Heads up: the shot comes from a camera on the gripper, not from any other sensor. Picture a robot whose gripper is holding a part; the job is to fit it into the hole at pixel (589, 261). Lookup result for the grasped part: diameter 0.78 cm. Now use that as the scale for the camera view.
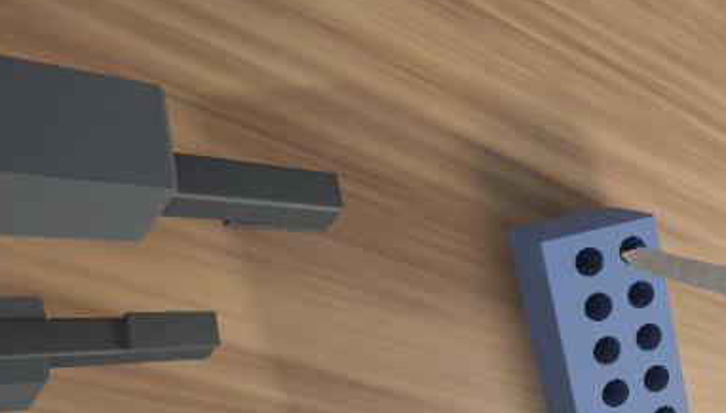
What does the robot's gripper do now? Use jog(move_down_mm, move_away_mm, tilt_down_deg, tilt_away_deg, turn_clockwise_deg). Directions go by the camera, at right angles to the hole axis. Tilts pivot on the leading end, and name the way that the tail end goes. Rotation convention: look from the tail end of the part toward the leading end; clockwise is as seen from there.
jog(5.9, -1.2, 2, -2, 0)
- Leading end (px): [621, 254]
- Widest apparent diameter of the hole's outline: 30 px
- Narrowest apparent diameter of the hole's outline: 28 px
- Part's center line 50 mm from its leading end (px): [699, 274]
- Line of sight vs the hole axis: 21°
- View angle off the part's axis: 25°
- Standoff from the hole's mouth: 21.2 mm
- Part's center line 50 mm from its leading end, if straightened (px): [692, 277]
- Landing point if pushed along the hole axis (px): [598, 246]
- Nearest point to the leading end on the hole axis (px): [611, 270]
